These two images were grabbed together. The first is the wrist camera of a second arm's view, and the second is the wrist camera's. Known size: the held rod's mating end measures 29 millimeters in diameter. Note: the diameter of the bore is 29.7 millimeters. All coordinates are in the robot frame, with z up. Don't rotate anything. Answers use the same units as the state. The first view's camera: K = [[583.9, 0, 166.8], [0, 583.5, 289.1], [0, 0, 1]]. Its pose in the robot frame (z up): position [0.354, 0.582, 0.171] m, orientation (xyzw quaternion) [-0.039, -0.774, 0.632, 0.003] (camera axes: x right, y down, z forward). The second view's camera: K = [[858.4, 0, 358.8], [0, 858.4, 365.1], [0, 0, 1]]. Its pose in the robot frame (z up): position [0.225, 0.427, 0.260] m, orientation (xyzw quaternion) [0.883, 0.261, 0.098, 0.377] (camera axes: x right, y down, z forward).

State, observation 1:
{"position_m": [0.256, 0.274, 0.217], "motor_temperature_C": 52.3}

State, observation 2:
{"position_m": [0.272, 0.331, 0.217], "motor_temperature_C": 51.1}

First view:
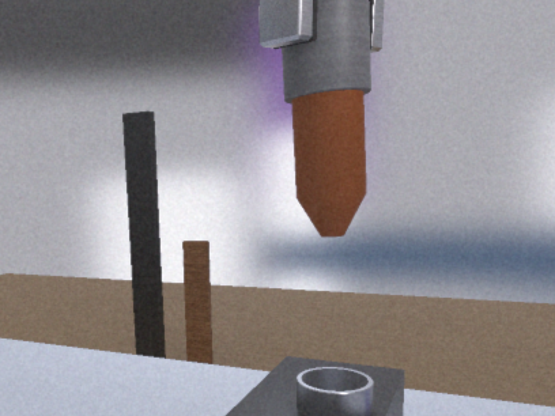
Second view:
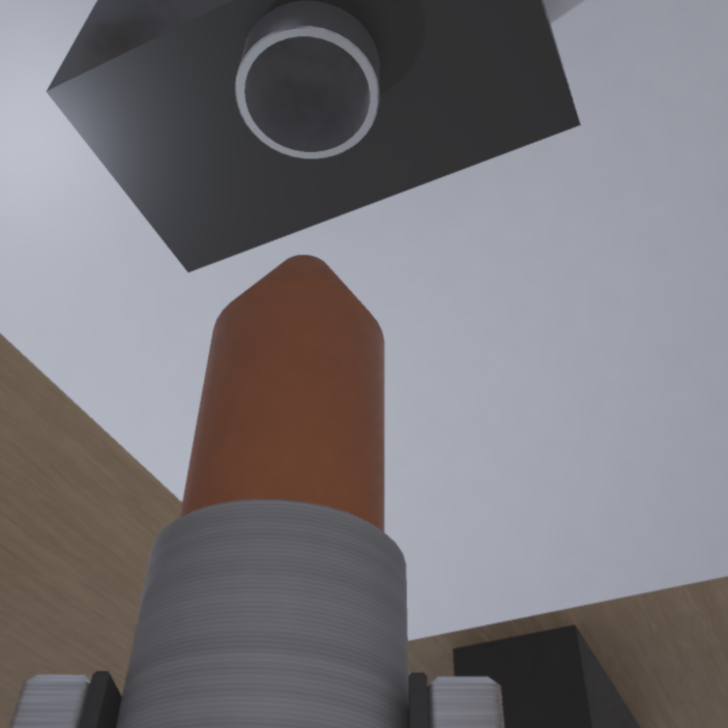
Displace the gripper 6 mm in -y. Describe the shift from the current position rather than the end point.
[0.000, -0.006, 0.000]
